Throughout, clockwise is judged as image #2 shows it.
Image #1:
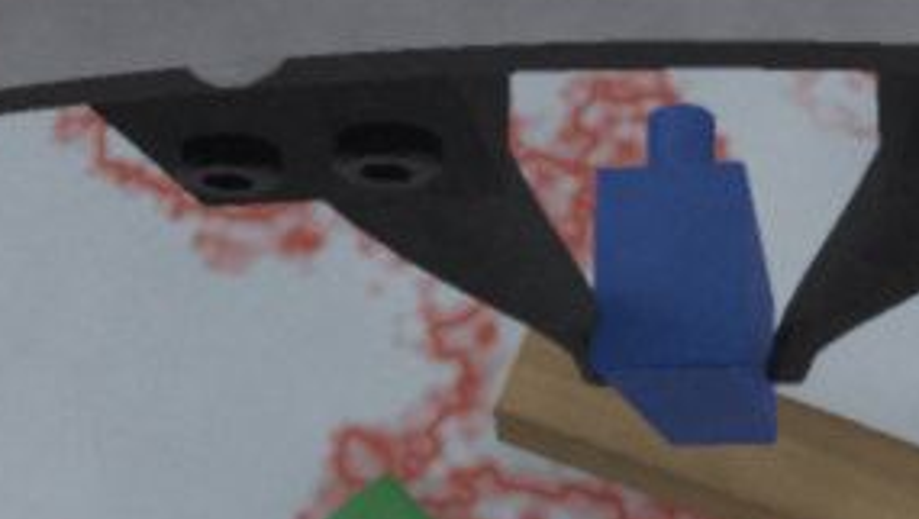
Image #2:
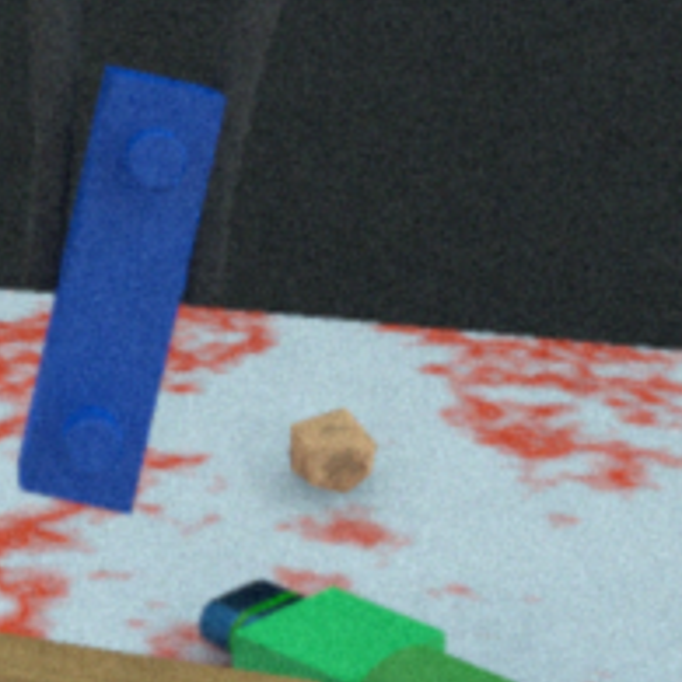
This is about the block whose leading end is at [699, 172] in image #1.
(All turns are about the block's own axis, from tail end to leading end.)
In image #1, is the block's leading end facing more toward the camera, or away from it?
away
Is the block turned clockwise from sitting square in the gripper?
yes
